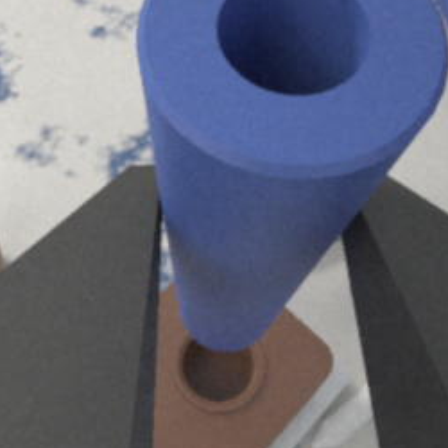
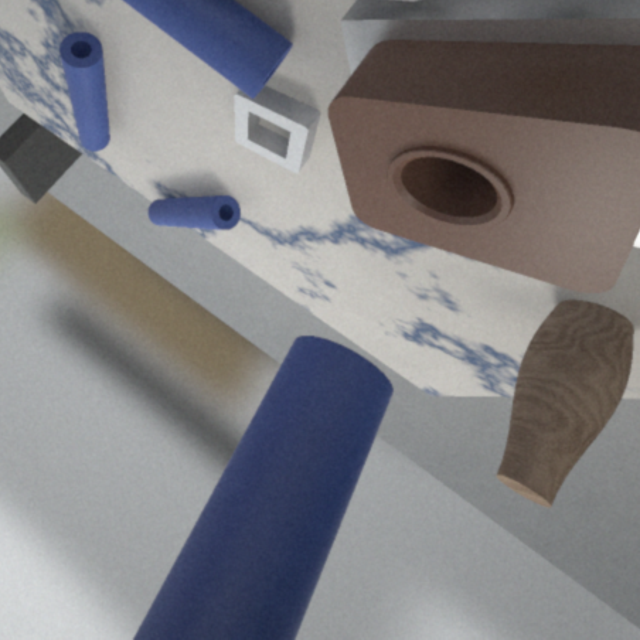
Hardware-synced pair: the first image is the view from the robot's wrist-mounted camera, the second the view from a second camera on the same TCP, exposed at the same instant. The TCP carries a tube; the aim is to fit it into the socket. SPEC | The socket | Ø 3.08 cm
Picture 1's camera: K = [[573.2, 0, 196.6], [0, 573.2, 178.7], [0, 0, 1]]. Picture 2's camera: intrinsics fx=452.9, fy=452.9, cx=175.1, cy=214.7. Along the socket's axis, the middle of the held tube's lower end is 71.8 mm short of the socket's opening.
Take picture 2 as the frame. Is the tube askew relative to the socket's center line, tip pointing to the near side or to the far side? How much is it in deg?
9° to the far side

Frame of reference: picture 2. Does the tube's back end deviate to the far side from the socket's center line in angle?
no

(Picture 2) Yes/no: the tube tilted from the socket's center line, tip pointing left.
yes

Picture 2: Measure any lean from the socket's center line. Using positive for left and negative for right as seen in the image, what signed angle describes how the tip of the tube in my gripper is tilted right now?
4°

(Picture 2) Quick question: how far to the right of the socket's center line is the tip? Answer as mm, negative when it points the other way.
-0.2
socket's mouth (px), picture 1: (218, 362)
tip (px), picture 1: (225, 302)
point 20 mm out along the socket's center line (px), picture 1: (219, 349)
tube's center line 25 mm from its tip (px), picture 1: (230, 285)
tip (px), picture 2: (340, 367)
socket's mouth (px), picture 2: (443, 192)
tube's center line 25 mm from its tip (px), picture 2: (304, 443)
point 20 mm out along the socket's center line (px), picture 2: (417, 236)
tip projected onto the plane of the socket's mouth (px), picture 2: (443, 192)
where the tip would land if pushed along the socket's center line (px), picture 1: (218, 362)
